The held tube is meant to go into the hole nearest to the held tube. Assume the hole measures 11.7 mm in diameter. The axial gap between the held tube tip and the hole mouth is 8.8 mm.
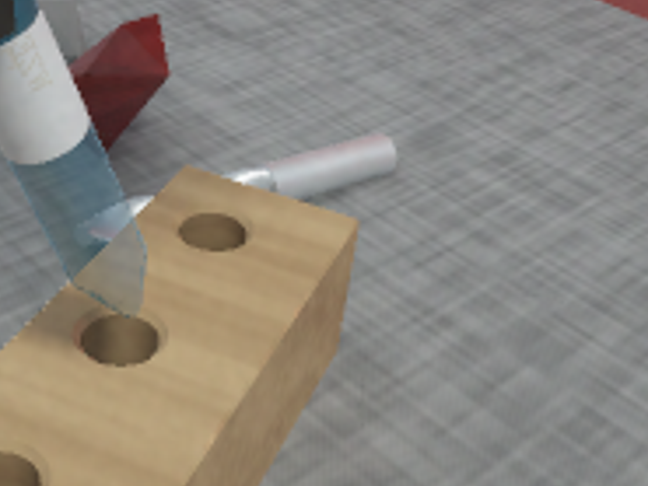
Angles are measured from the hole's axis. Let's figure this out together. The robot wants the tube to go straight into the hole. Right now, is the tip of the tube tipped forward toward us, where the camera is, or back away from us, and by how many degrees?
Back away from us, 7 degrees.
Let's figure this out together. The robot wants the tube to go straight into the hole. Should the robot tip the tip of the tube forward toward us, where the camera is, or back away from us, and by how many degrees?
Forward toward us, 7 degrees.
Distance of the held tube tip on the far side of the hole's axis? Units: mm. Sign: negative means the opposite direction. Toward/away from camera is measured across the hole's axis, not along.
-5.1
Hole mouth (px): [120, 333]
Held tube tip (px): [131, 310]
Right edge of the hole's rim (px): [160, 334]
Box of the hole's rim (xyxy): [80, 308, 159, 360]
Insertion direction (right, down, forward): [-0.09, 0.85, 0.53]
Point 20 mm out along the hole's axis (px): [124, 223]
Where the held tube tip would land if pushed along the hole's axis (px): [129, 357]
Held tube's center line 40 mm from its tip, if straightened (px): [142, 54]
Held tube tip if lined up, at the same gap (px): [122, 287]
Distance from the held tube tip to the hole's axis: 5.3 mm
